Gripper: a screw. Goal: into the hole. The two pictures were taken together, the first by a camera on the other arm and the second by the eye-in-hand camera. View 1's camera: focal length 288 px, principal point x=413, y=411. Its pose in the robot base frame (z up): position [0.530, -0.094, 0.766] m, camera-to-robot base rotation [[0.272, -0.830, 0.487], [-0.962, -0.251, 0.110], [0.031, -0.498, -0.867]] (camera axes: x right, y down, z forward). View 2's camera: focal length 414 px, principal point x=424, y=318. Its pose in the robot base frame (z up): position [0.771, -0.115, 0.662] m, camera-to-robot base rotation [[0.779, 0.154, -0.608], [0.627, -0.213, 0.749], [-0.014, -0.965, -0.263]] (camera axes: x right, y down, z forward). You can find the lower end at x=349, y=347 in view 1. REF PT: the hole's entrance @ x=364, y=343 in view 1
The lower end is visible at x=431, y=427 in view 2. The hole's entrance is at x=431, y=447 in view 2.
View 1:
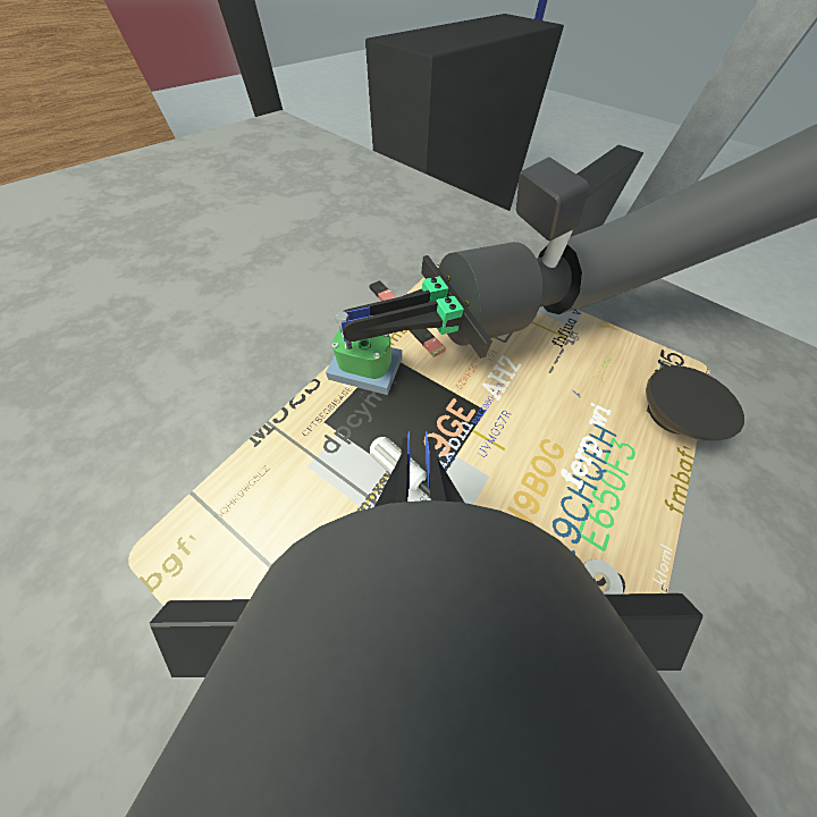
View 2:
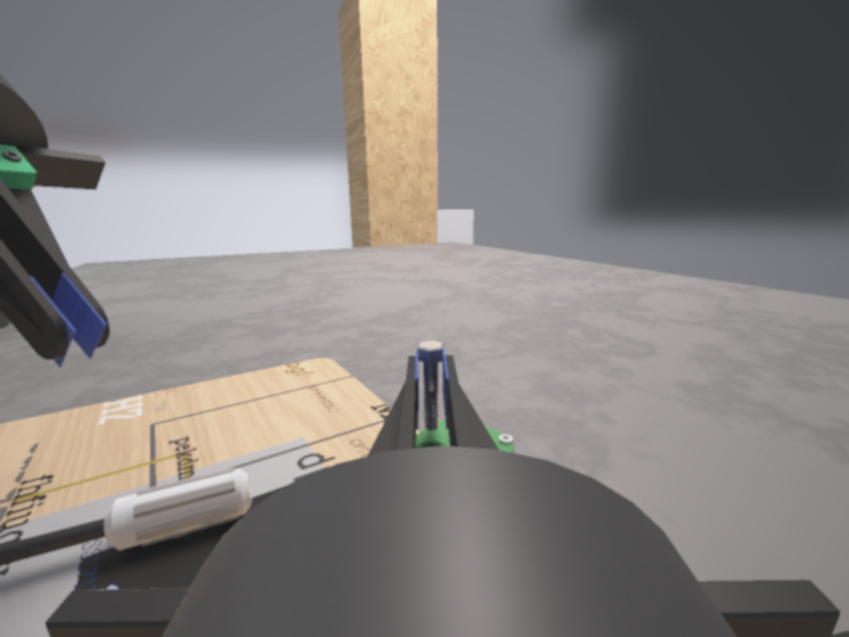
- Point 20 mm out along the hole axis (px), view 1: x=361, y=325
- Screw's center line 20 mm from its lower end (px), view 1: x=344, y=329
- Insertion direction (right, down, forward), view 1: [-0.03, 0.50, 0.87]
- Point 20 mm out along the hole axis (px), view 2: x=430, y=397
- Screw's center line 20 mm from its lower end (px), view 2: x=431, y=380
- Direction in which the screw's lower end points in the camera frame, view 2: [0.01, 0.96, 0.26]
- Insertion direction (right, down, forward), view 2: [0.01, 0.96, 0.26]
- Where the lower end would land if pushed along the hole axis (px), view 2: x=431, y=428
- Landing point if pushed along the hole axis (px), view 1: x=349, y=347

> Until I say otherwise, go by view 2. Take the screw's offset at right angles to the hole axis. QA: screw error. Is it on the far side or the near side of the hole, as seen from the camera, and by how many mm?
Far side, 14 mm

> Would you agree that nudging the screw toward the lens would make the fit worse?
No

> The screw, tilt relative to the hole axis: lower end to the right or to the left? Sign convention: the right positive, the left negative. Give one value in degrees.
0

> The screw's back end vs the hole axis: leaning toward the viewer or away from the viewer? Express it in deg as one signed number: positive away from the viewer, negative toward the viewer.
0
